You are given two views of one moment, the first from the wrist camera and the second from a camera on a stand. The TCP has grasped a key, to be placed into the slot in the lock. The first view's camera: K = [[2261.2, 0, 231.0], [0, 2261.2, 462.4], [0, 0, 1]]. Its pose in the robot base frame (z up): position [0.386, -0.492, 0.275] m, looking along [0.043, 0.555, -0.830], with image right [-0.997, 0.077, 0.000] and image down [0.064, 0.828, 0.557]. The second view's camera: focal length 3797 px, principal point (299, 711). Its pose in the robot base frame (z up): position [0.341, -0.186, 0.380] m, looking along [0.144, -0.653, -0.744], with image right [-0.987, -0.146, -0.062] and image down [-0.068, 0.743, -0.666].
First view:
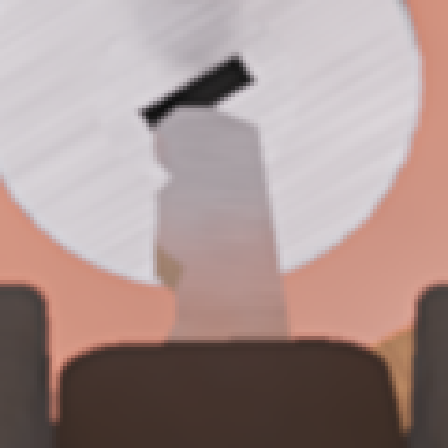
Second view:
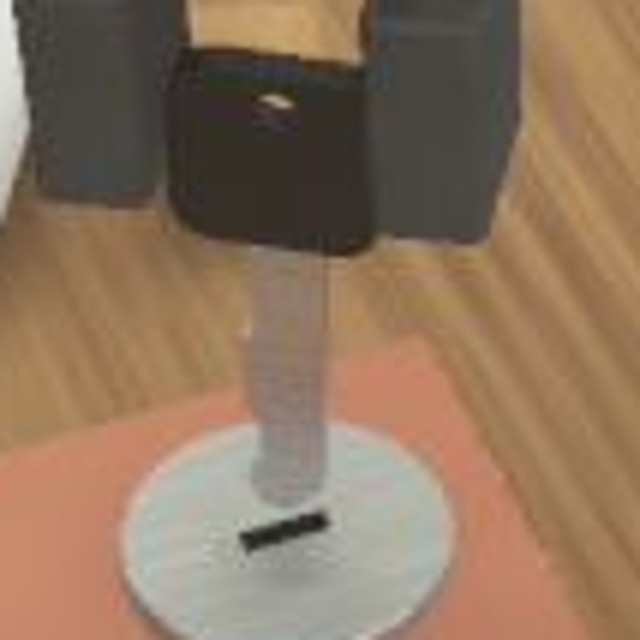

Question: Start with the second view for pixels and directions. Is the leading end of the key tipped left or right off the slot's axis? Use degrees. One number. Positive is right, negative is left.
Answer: -3.2
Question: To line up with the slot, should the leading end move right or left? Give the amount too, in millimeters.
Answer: 0.0 mm
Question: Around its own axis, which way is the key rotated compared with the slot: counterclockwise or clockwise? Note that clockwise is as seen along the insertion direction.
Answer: Clockwise
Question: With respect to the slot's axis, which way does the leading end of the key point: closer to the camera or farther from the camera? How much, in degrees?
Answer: Farther, 0.6 deg
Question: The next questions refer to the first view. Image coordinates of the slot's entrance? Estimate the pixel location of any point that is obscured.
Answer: (196, 96)
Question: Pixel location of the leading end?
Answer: (196, 124)
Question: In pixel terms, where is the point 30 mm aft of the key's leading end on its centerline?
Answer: (219, 350)
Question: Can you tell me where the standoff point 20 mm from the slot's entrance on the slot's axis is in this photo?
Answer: (192, 232)
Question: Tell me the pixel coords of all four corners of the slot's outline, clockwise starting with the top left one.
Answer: (136, 110), (238, 51), (258, 82), (156, 140)
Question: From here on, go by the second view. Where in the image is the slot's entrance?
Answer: (284, 531)
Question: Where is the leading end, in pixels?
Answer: (282, 498)
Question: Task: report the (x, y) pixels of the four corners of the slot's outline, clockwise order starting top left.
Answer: (237, 534), (322, 509), (332, 528), (246, 553)
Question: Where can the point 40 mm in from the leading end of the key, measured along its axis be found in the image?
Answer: (277, 159)
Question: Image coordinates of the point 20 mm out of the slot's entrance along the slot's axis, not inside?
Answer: (270, 372)
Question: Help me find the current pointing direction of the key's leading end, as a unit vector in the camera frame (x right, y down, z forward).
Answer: [0.01, 0.66, 0.75]
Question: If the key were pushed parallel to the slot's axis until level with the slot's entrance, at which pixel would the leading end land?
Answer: (285, 531)
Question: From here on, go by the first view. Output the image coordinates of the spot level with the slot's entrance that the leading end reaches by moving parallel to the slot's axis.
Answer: (197, 97)
